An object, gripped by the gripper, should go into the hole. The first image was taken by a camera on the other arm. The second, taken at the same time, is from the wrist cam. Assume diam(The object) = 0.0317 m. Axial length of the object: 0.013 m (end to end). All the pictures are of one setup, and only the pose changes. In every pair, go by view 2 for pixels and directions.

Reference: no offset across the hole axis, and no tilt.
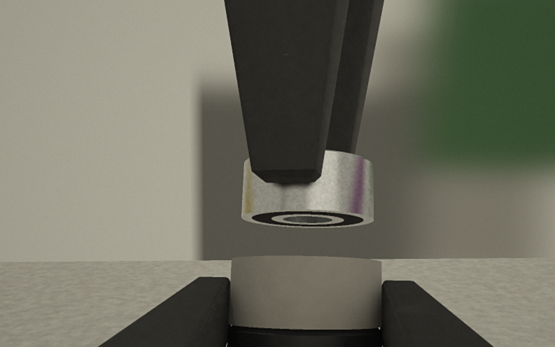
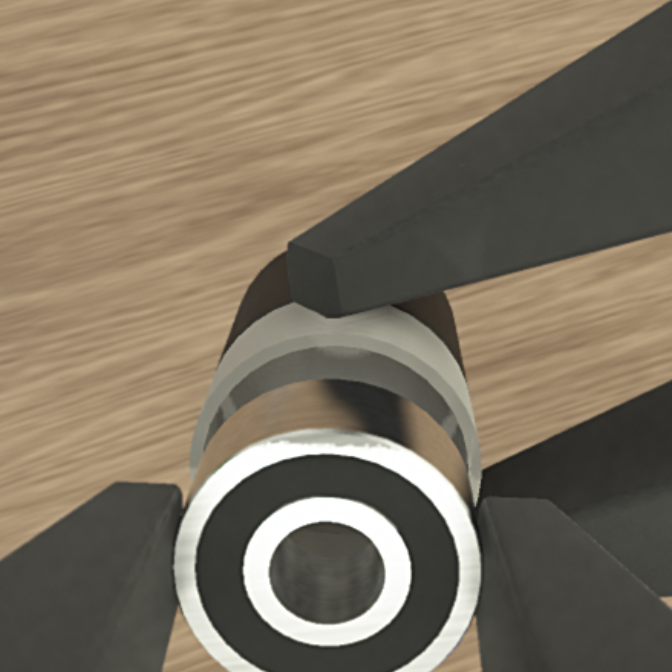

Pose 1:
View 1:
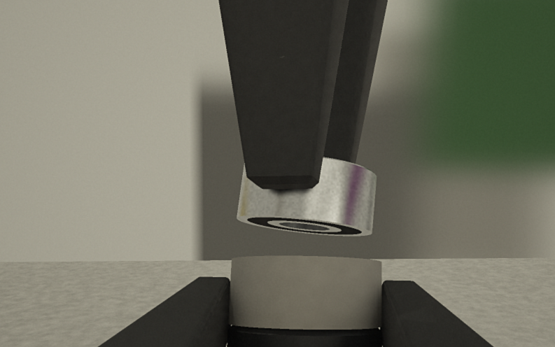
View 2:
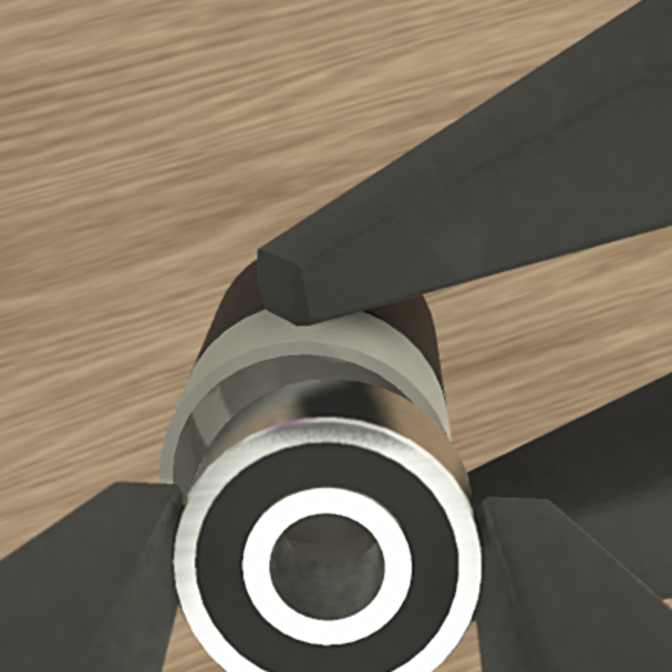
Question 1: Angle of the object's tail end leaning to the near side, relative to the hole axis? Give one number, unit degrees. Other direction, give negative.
5
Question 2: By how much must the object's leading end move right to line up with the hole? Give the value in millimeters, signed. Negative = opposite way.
-3.3

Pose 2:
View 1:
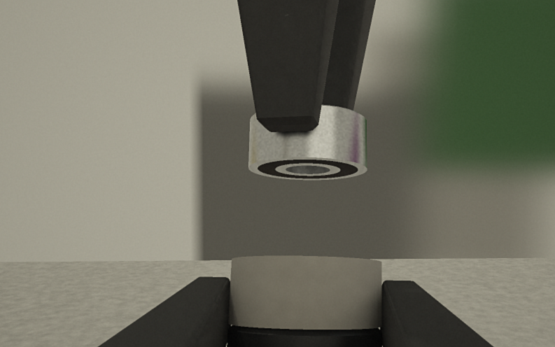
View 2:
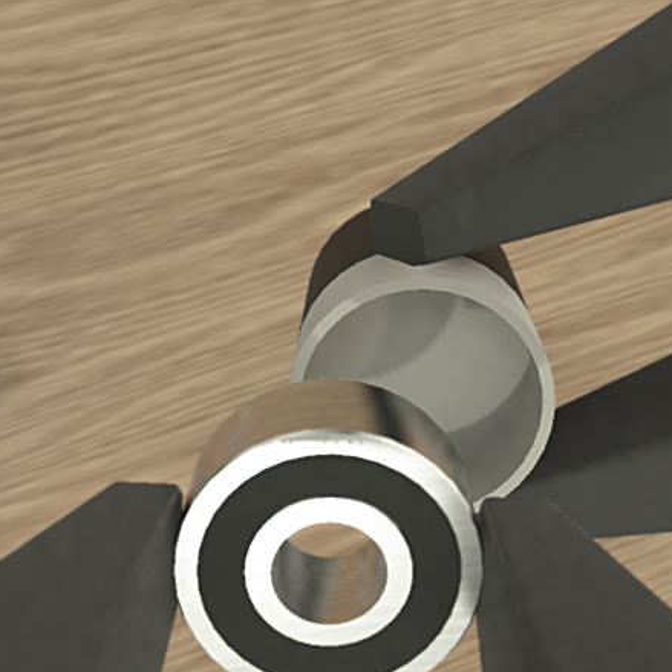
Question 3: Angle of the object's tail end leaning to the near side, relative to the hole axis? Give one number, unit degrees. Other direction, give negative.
0
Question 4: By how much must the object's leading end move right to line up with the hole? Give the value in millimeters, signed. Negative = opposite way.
11.2
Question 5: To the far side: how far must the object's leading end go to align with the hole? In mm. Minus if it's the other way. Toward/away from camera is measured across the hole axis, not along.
-2.2
